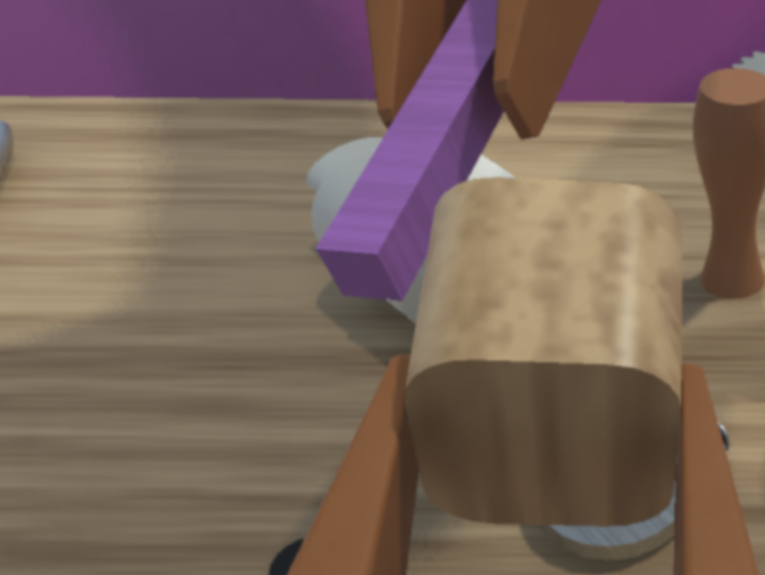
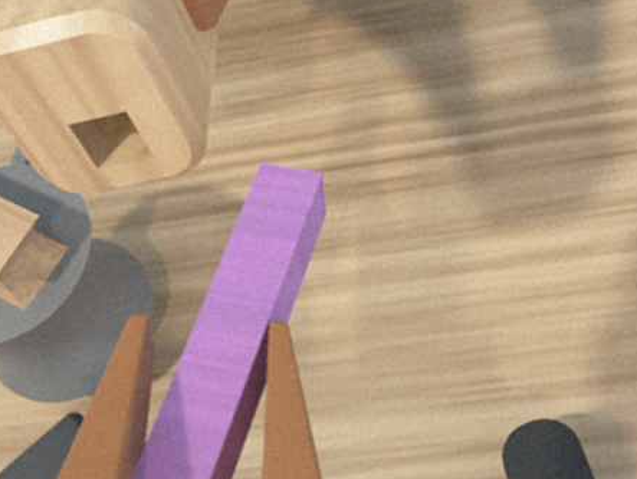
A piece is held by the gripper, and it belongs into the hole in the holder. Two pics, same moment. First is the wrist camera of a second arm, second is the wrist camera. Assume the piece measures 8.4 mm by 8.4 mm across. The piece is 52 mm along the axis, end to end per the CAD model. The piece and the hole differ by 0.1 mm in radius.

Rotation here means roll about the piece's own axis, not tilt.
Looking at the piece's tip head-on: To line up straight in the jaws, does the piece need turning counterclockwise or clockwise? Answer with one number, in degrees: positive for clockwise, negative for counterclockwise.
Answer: -7

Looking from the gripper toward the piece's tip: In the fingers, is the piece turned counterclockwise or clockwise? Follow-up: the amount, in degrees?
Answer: 7° counterclockwise

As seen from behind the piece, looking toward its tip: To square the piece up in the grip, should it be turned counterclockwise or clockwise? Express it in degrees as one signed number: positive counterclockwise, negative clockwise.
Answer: -7

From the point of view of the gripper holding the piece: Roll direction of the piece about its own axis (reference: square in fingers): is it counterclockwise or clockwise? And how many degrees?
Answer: 7° counterclockwise
